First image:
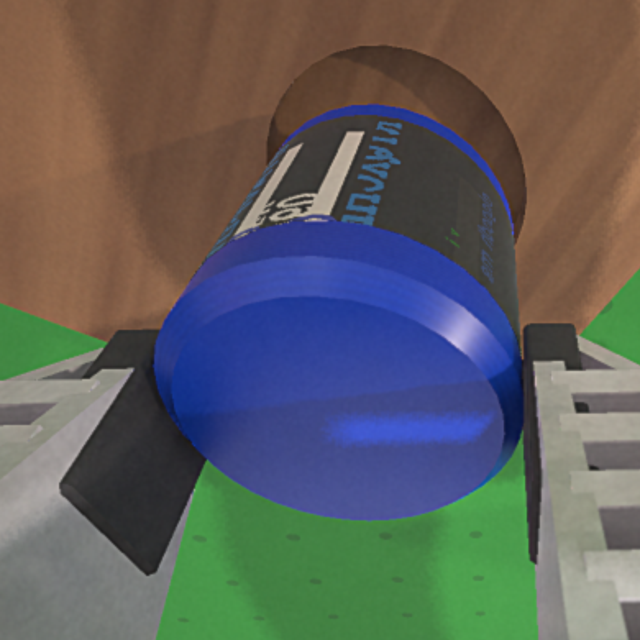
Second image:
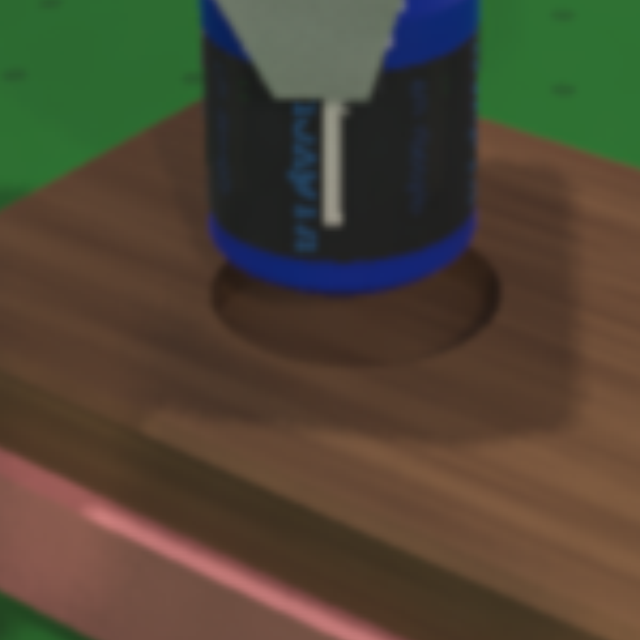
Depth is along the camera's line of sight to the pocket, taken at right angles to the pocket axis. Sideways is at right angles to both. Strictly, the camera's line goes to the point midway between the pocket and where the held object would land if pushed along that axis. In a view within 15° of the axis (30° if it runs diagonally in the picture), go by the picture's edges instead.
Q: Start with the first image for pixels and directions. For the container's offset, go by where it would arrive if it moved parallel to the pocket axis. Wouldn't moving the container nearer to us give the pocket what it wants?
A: Yes
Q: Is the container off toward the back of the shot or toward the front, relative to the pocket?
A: Toward the back
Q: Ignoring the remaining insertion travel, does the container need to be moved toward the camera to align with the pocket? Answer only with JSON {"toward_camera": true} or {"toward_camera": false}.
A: {"toward_camera": true}
